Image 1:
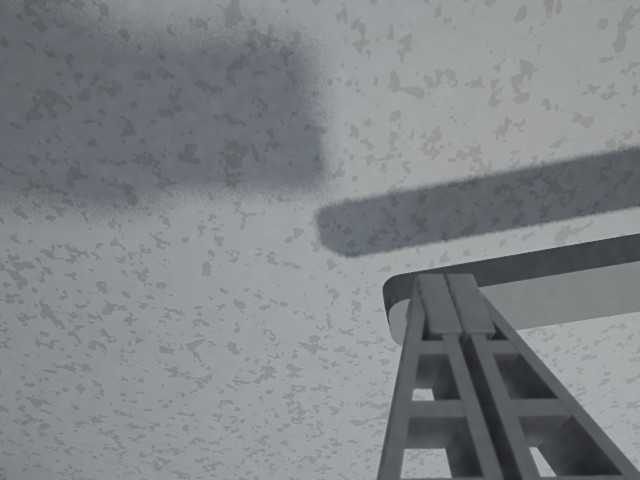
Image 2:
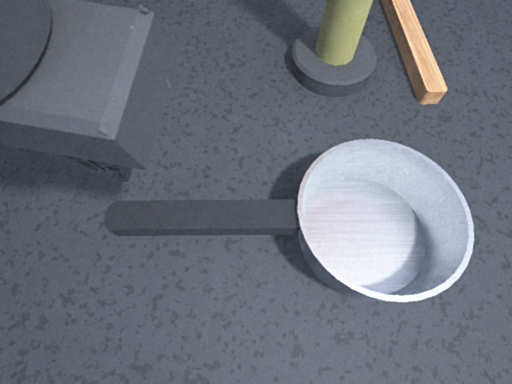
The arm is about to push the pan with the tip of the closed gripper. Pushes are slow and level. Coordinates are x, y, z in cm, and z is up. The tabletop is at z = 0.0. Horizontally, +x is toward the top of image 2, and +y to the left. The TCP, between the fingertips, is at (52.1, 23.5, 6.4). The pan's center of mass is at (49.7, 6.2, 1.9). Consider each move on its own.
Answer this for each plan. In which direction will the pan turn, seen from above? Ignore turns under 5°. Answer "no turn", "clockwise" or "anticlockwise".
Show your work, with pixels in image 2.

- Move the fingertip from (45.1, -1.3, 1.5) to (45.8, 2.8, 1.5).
Center of mass: (356, 225)
Path: (462, 286) to (407, 277)
Looking along the push, its line passes 3.4 cm left of the center of mass.
Pushing on the left turns it clockwise.
Answer: clockwise

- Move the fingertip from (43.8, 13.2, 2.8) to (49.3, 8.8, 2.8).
Center of mass: (356, 225)
Path: (269, 302) to (326, 226)
Looking along the push, its line passes 1.7 cm left of the center of mass.
Pushing on the left turns it clockwise.
Answer: clockwise

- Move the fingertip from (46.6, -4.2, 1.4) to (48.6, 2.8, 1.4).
Center of mass: (356, 225)
Path: (493, 267) to (399, 241)
Looking along the push, its line passes 0.1 cm left of the center of mass.
That leaves almost no lever to turn it.
Answer: no turn

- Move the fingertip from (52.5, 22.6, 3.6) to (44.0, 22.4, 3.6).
Center of mass: (356, 225)
Path: (146, 182) to (129, 296)
Looking along the push, its line passes 16.3 cm right of the center of mass.
Pushing on the right turns it counterclockwise.
Answer: anticlockwise

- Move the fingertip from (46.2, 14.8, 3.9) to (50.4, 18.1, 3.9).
Center of mass: (356, 225)
Path: (247, 263) to (202, 205)
Looking along the push, its line passes 8.9 cm left of the center of mass.
Pushing on the left turns it clockwise.
Answer: clockwise
